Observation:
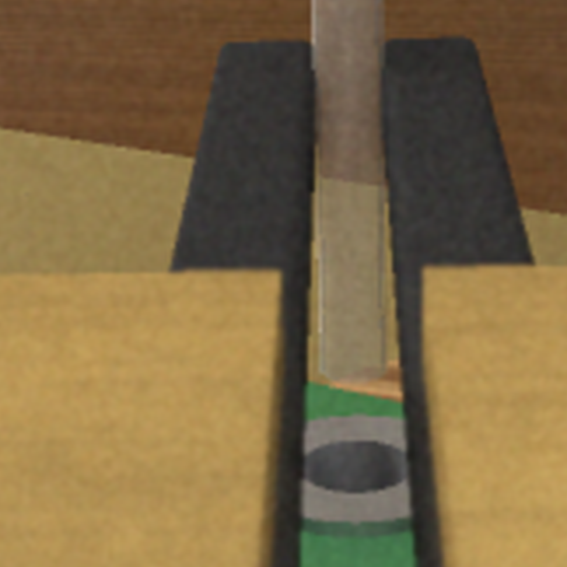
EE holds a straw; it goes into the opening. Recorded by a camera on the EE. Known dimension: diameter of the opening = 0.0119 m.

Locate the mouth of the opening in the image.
(356, 465)
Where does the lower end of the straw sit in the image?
(353, 369)
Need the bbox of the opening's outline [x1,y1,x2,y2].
[299, 440, 413, 492]
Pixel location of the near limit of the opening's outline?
(356, 493)
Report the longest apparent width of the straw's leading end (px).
66 px
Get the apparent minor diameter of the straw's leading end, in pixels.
28 px
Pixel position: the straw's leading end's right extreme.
(386, 368)
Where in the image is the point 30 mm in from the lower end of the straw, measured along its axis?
(348, 84)
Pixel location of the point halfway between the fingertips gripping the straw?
(348, 85)
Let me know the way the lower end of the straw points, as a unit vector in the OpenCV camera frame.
[0.02, 0.95, 0.32]
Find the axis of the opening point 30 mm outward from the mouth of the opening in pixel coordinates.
(351, 194)
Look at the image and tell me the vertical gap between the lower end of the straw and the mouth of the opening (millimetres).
12.2 mm
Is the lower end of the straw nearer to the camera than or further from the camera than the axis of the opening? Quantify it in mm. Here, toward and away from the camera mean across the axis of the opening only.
nearer, 2.6 mm
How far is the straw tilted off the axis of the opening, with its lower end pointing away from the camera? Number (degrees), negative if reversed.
0.4
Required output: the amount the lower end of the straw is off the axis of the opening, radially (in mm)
2.6 mm
